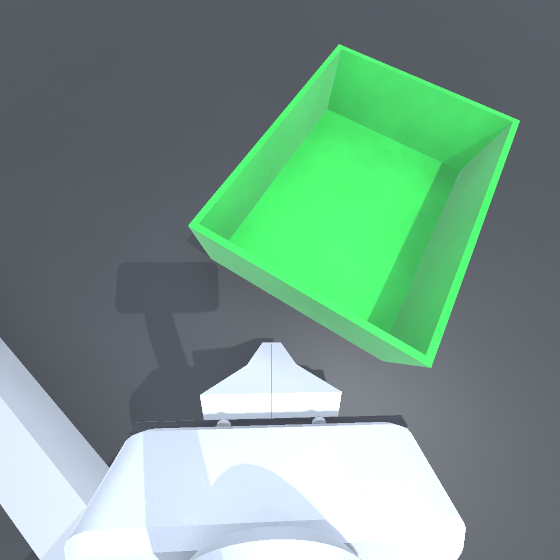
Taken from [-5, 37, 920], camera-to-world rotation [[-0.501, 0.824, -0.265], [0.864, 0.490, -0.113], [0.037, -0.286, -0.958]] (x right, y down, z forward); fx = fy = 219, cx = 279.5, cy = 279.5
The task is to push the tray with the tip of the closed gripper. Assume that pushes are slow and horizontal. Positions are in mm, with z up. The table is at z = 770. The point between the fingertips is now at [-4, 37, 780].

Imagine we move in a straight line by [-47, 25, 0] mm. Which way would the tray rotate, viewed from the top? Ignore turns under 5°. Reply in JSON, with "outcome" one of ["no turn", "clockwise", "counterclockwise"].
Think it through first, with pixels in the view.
The push goes from [271, 347] to [341, 302].
In the view, it goes mostly right.
The center of mass is at [355, 199]. Projected to the push's height, it's at [352, 204].
The push's line passes below the center of mass.
Pushing right, below the center of mass, turns it counterclockwise.
Answer: {"outcome": "counterclockwise"}

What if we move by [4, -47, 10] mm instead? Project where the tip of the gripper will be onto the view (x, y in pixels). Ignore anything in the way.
[199, 311]
